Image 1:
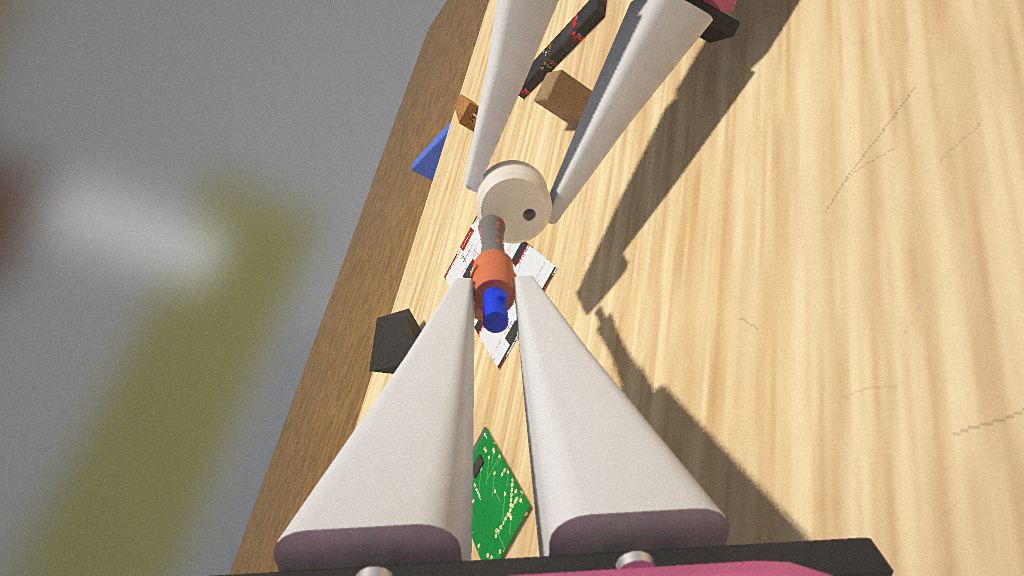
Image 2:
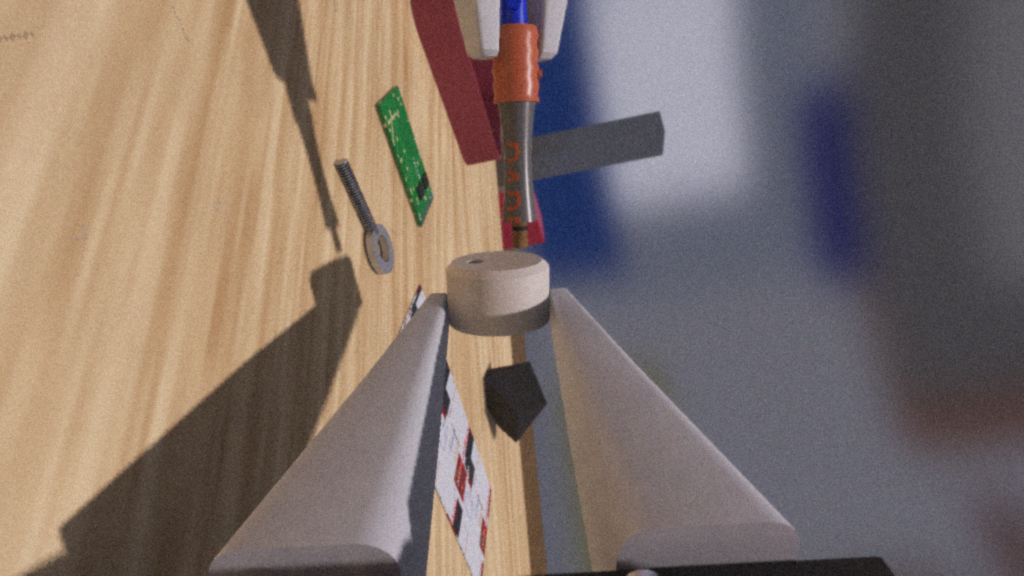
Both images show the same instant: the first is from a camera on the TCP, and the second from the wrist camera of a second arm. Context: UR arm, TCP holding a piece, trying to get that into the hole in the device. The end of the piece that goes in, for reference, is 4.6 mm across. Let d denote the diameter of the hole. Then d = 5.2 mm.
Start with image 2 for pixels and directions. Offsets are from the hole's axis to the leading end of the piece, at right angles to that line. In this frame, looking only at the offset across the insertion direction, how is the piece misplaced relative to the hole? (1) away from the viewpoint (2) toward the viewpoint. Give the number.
1
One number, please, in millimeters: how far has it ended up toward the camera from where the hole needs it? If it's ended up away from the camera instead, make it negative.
-7 mm
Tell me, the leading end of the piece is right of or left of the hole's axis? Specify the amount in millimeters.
right, 13 mm
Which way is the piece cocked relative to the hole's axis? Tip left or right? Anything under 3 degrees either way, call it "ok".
ok
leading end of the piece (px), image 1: (491, 219)
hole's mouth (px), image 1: (529, 214)
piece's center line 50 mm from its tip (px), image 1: (493, 279)
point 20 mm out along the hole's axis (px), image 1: (533, 235)
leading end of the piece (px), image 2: (520, 247)
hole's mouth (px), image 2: (475, 261)
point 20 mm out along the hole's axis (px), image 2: (472, 192)
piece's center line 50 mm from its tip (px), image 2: (515, 70)
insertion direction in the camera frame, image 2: [0.03, 0.96, 0.27]
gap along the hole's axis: 2 mm
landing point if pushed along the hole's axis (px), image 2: (520, 254)
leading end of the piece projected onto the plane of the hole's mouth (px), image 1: (491, 217)
